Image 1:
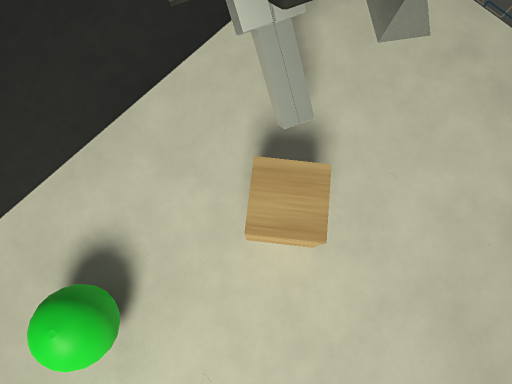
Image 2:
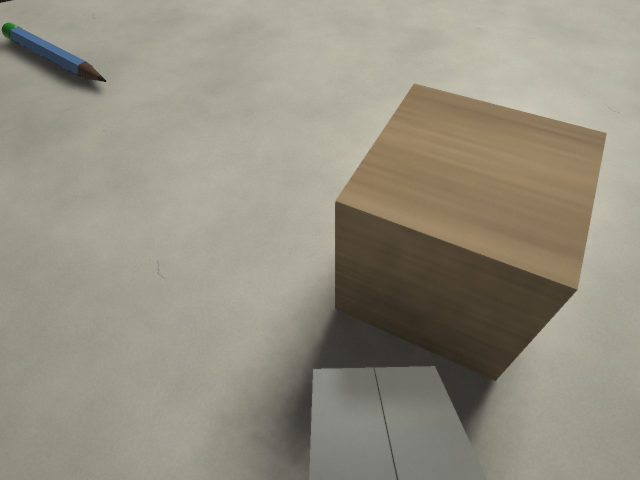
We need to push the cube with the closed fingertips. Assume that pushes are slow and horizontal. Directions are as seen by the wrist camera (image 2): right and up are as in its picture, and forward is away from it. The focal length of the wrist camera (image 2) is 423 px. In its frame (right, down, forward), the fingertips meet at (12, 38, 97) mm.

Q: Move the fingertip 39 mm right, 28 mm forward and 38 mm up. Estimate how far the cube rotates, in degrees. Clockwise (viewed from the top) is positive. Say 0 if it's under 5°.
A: -30

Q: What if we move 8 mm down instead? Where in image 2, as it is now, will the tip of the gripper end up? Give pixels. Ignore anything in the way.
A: (373, 439)

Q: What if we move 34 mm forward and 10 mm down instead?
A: (359, 394)
